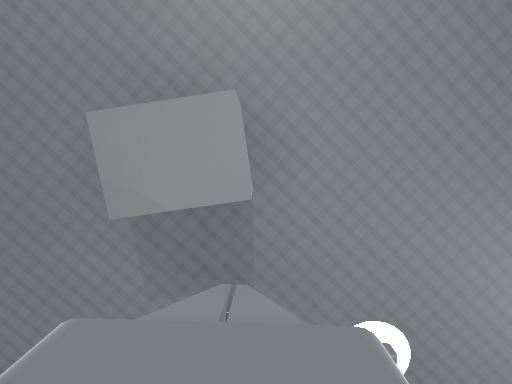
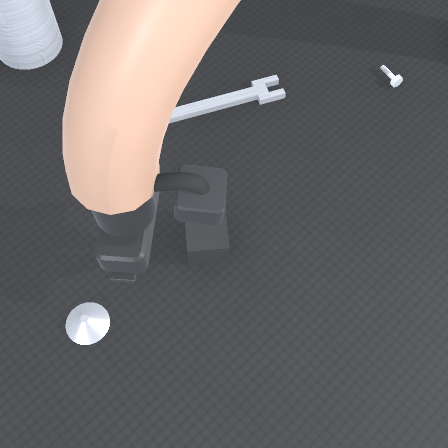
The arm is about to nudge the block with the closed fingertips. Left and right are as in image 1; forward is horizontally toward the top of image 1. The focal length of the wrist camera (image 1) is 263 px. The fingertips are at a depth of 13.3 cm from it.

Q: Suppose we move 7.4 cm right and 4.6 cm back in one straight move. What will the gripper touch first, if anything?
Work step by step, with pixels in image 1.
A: Path of the gripper's tip: (234, 290) to (375, 372)
Height above the table: 0.7 cm to 0.7 cm
After 6.8 cm, a finger hits the solid steel cone at (357, 363).
Answer: The solid steel cone

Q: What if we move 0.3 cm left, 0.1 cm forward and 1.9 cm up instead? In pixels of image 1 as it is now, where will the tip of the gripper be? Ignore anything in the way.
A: (222, 312)

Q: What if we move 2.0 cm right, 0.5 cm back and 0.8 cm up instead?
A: (275, 308)
